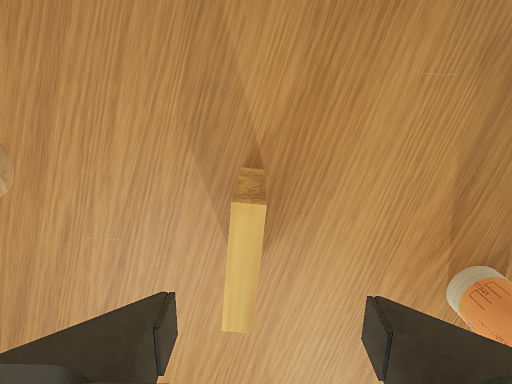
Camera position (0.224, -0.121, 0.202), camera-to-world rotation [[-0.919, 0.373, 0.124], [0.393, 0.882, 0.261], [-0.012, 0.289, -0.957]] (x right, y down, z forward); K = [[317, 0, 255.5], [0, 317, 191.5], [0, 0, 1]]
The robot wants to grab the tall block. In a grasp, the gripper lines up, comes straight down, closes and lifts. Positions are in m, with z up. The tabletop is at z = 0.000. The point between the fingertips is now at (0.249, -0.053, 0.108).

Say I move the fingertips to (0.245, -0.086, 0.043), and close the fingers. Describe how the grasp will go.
It's held firmly, and lifts cleanly.

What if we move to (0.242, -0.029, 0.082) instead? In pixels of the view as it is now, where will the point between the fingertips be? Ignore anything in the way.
(302, 314)

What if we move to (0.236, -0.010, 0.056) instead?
(320, 306)

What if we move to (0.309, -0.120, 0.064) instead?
(86, 177)

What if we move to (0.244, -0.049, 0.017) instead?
(274, 220)
